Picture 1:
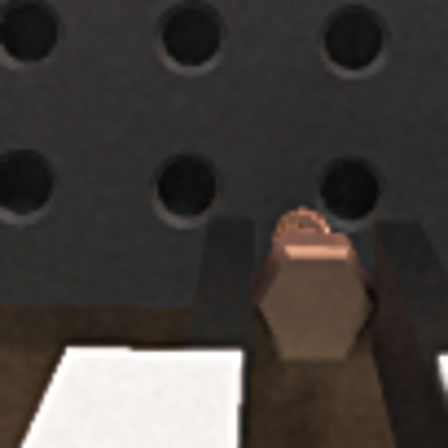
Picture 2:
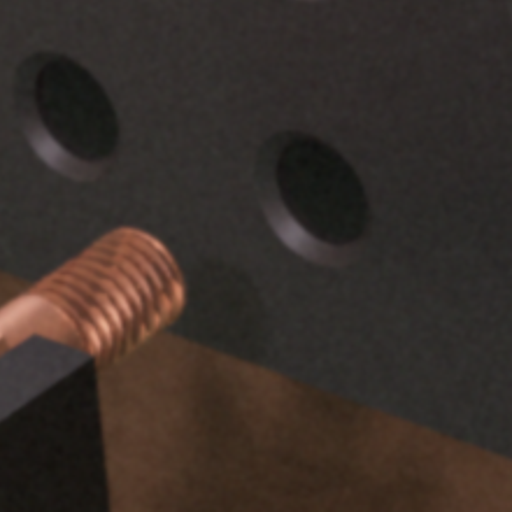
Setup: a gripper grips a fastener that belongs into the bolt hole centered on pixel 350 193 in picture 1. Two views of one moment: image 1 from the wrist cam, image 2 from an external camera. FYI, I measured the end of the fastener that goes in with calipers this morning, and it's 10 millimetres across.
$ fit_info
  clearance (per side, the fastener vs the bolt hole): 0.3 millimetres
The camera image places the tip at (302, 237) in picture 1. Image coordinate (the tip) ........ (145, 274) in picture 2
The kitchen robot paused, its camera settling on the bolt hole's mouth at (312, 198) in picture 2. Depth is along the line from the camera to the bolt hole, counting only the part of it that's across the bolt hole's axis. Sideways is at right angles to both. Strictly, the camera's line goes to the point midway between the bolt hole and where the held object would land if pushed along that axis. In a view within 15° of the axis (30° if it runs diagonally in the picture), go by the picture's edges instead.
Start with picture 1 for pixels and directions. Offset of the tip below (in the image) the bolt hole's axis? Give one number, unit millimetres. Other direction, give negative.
3.9
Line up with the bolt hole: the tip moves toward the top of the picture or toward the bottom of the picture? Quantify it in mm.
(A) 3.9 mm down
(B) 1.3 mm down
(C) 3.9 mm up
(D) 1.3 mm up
C
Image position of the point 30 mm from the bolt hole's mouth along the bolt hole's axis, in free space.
(366, 243)
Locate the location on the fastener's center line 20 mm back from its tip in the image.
(310, 277)
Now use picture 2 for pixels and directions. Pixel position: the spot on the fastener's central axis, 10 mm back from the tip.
(74, 325)
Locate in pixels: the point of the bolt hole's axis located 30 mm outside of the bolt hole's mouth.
(95, 348)
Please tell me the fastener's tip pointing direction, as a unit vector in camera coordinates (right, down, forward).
[0.65, -0.43, 0.62]
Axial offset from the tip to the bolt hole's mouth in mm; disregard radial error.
13.1 mm
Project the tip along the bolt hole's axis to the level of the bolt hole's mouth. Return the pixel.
(237, 212)
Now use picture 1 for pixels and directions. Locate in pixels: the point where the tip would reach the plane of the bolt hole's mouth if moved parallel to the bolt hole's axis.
(299, 216)
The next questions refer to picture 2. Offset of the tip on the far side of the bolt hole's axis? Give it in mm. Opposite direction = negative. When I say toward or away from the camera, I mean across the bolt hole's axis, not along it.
9.6
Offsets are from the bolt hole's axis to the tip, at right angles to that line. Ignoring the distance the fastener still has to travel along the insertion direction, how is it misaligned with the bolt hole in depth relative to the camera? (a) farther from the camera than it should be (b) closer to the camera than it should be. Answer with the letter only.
a
